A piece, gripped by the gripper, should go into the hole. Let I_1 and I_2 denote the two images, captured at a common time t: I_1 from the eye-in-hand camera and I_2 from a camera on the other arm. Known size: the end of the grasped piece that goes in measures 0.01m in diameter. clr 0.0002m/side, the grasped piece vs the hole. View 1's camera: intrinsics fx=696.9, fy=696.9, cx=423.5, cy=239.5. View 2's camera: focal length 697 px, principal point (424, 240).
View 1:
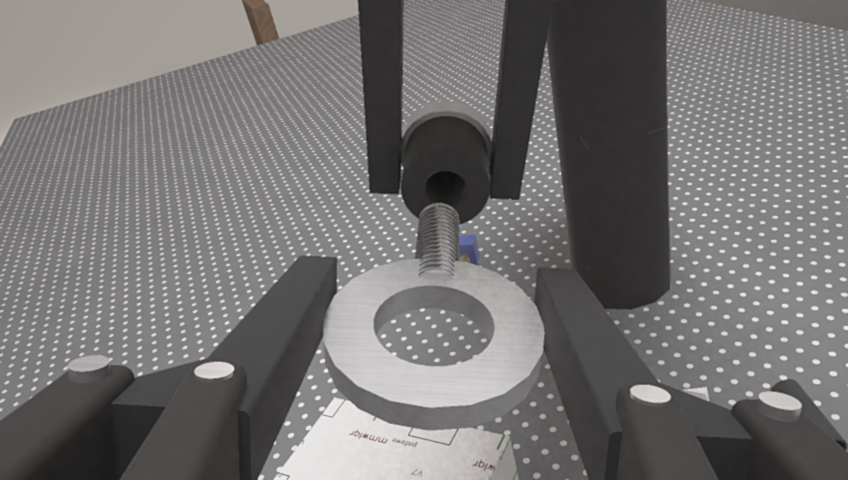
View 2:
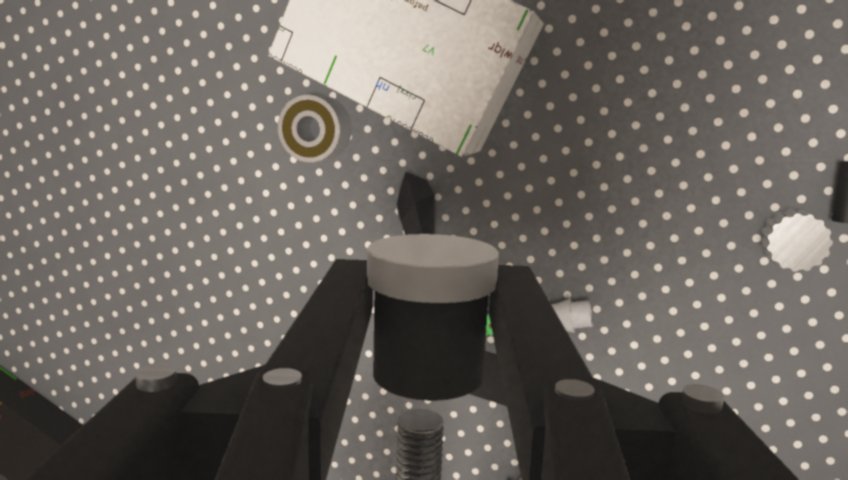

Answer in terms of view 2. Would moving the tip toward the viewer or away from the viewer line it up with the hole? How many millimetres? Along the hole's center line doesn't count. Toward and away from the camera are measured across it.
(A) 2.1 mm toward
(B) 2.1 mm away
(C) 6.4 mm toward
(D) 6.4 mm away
A
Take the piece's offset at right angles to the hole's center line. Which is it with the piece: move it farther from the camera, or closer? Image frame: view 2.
Move it closer to the camera, 2.1 mm.
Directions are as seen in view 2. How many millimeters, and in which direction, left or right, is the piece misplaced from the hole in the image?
1.2 mm, left
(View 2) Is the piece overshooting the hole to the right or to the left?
left
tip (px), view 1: (439, 219)
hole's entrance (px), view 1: (445, 189)
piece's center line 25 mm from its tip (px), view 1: (435, 284)
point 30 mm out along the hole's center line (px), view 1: (443, 259)
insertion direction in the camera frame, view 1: [0.04, -0.56, 0.83]
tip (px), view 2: (420, 419)
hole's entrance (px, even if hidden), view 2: (428, 376)
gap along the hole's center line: 10.7 mm
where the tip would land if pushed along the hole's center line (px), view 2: (422, 371)
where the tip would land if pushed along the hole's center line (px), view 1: (439, 197)
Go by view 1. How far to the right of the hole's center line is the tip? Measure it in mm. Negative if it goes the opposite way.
-1.3
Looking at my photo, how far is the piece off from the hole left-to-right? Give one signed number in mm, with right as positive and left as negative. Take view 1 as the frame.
-1.3 mm
